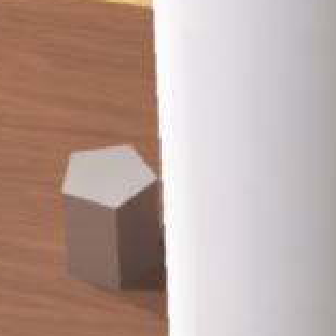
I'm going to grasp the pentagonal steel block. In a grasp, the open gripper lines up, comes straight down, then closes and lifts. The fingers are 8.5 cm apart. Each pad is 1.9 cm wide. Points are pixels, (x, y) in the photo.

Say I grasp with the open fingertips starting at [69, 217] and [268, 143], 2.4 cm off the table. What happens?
A finger hits the pentagonal steel block on the way in.
